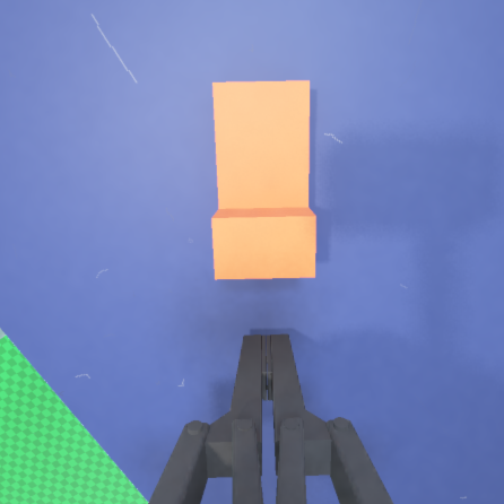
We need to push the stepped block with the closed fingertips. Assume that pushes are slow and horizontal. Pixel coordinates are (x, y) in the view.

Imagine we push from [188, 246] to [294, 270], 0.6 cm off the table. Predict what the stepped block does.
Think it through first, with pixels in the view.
In the view, it goes mostly right.
The center of mass is at [263, 194].
The push's line passes below the center of mass.
Pushing right, below the center of mass, turns it counterclockwise.
Answer: It slides, and turns counterclockwise by about 50° (seen from above).
